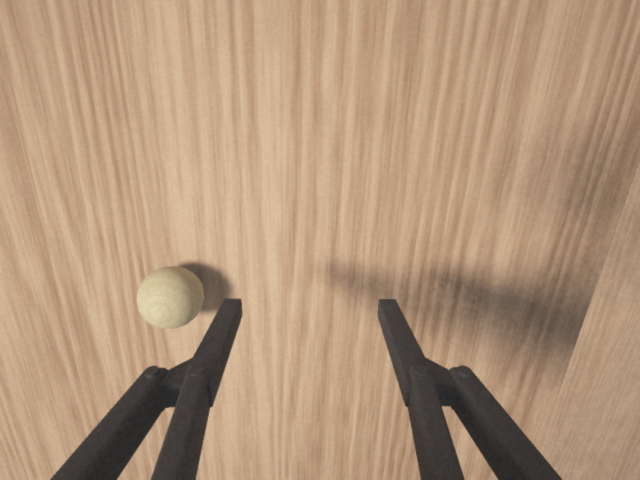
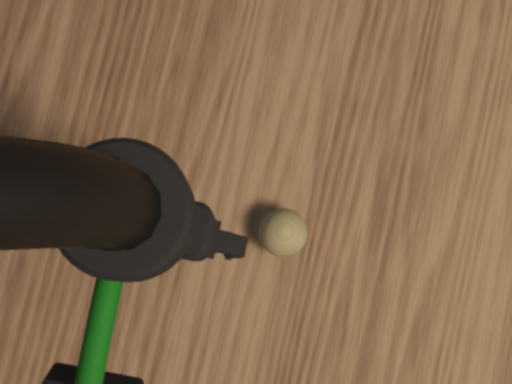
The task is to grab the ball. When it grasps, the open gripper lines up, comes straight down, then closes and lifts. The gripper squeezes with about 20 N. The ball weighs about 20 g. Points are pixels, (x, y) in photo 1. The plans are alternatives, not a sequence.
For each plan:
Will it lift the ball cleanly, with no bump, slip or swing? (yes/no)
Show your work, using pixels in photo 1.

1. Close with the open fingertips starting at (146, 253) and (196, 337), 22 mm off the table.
Way in: clear.
The fingers overlap it by 19 mm from their tips.
Width at the pads: 39 mm
Once gripped, the pads press on it about 10° from head-on.
Weight: about 20 g
Center of mass: (171, 297), 1 mm horizontally from the middle of where it's gripped
The pads can hold that.
Answer: yes

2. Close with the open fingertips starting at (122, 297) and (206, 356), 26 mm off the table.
Way in: clear.
The fingers overlap it by 10 mm from their tips.
They only catch its edge, so the first finger pushes it aside.
Answer: no

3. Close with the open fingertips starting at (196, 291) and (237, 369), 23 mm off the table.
Way in: a finger hits the ball at (182, 302).
Answer: no

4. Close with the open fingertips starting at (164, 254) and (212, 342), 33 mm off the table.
Way in: clear.
The fingers overlap it by 4 mm from their tips.
They meet a corner or a slope.
That's too steep for friction to hold.
Answer: no

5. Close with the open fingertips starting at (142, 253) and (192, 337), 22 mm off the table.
Way in: clear.
The fingers overlap it by 19 mm from their tips.
Width at the pads: 39 mm
Once gripped, the pads press on it about 10° from head-on.
Weight: about 20 g
Center of mass: (171, 297), 1 mm horizontally from the middle of where it's gripped
The pads can hold that.
Answer: yes
